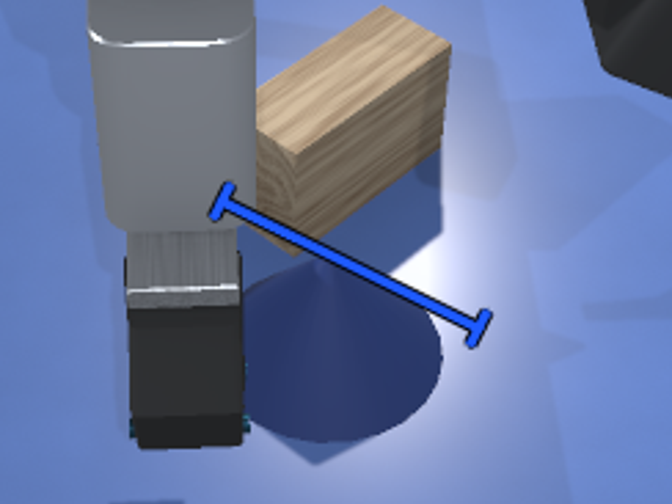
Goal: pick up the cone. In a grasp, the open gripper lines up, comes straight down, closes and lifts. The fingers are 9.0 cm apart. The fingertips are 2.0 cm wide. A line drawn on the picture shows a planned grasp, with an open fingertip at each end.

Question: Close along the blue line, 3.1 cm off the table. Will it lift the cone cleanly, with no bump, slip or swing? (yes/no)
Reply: no
